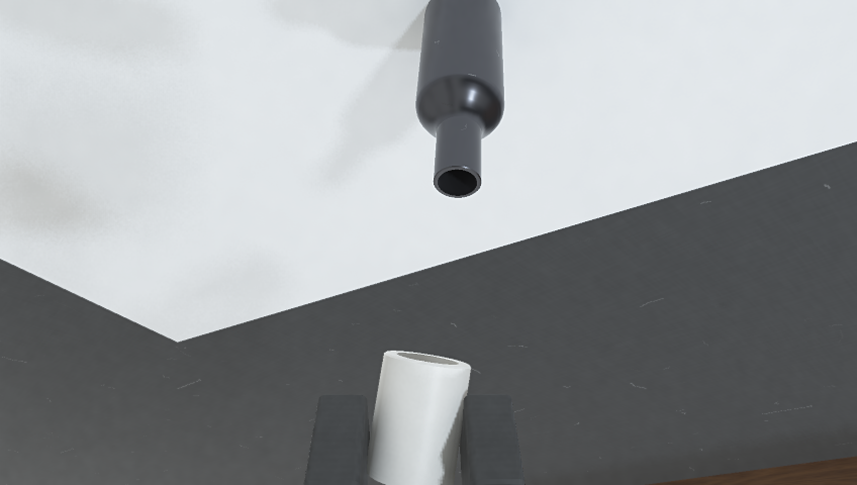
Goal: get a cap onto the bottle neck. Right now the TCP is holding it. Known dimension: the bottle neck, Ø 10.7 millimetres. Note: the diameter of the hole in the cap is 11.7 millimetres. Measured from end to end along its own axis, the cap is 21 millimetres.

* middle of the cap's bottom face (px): [427, 358]
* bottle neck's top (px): [457, 183]
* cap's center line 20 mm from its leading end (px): [410, 469]
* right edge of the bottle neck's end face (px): [481, 184]
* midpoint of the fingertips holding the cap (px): [415, 421]
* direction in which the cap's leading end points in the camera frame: [0.16, -0.98, 0.11]
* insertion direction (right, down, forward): [0.05, -0.81, 0.58]
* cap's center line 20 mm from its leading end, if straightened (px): [420, 472]

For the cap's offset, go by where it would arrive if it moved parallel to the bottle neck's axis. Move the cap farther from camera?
No

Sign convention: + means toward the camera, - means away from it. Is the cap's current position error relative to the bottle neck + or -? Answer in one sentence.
The error is -.

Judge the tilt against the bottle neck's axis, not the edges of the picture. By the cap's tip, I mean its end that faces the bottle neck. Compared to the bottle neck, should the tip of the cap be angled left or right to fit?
Left.

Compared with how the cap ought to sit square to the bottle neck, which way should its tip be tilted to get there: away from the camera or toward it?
Away from the camera
